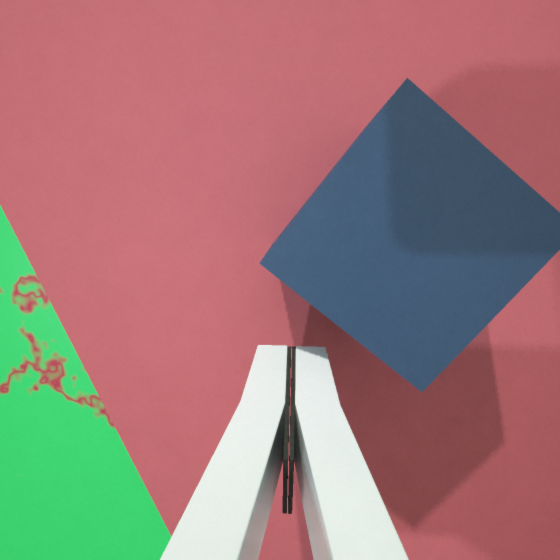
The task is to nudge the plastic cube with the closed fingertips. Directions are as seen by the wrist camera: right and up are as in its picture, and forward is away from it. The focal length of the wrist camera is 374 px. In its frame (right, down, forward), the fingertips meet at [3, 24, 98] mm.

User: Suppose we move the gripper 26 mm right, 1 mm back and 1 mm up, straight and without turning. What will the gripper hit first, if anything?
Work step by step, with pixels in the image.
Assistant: Path of the gripper's tip: [290, 372] to [392, 370]
Height above the table: 29 mm to 29 mm
After 13 mm, a finger hits the plastic cube at [378, 346].
Answer: The plastic cube
